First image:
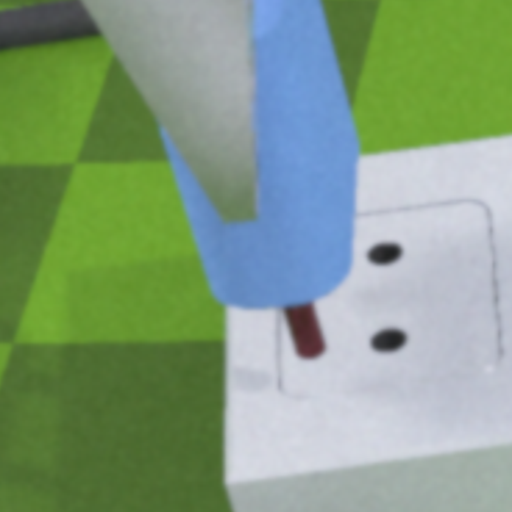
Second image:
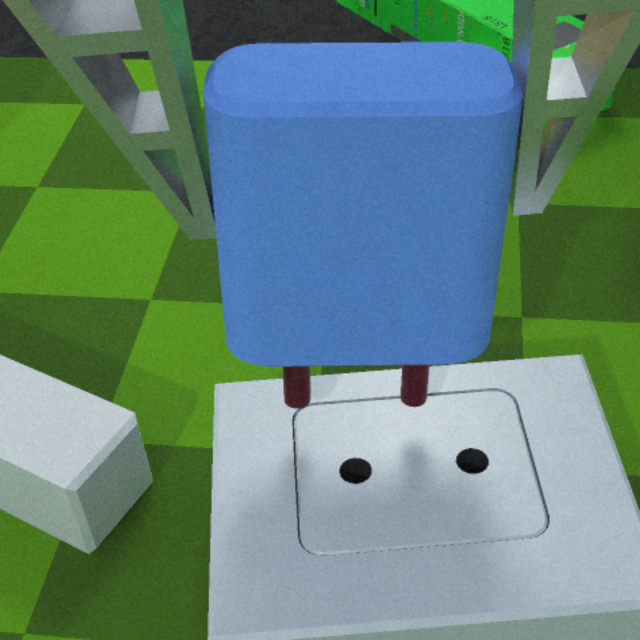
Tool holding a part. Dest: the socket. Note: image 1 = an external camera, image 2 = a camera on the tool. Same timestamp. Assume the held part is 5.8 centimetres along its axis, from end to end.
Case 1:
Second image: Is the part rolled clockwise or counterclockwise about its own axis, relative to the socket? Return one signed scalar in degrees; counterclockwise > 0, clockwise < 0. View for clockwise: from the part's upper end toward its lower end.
-3

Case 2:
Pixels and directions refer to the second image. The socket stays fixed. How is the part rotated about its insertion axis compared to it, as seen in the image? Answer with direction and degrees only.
clockwise 3 degrees

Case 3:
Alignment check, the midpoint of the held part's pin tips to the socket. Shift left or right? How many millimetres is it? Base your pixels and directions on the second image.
Right, 9 mm

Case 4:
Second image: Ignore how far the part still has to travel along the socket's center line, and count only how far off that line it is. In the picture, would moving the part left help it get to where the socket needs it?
No

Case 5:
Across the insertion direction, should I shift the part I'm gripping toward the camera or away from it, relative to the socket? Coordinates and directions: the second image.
I should shift it toward the camera.

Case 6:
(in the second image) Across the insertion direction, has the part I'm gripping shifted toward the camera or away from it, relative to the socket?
It has shifted away from the camera.

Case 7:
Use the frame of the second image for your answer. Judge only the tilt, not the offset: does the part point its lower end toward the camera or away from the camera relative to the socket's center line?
Toward

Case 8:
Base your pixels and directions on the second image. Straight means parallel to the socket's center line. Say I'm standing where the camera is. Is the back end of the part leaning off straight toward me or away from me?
Away

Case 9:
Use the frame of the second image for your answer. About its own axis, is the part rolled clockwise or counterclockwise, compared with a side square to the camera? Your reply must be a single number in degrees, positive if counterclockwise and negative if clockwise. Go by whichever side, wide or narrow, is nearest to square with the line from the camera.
3
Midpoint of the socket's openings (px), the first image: [386, 296]
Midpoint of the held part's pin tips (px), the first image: [314, 309]
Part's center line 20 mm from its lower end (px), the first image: [281, 194]
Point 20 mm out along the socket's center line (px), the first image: [361, 187]
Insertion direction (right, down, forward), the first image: [0.07, 0.71, 0.70]
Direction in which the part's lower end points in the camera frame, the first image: [0.11, 0.73, 0.67]
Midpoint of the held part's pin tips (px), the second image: [355, 400]
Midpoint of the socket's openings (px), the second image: [414, 465]
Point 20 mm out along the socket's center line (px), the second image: [415, 380]
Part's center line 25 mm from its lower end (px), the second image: [358, 280]
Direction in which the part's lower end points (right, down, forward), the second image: [0.00, 0.77, 0.64]
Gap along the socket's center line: 7 mm
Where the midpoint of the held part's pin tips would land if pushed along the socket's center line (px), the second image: [356, 427]
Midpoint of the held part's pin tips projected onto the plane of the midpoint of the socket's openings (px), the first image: [323, 345]

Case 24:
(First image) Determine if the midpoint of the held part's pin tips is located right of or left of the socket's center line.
Left
